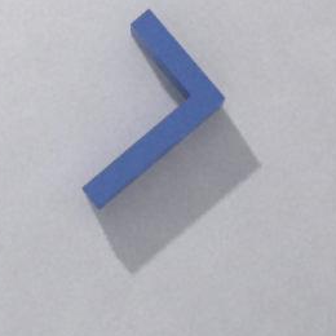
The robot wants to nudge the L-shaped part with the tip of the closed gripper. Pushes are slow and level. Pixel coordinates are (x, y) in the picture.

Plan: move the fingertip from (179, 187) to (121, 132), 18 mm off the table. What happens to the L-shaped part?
It slides, and turns clockwise by about 30° (seen from above).
